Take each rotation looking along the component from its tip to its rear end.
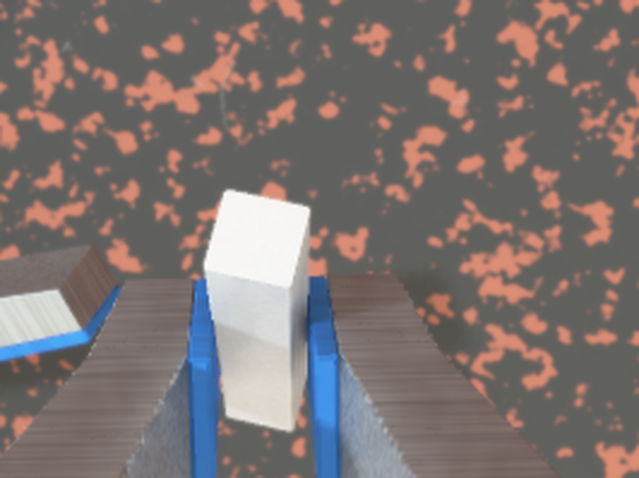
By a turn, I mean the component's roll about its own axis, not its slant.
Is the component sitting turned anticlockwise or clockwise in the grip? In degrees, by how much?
anticlockwise, 15 degrees

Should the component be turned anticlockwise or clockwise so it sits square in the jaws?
clockwise
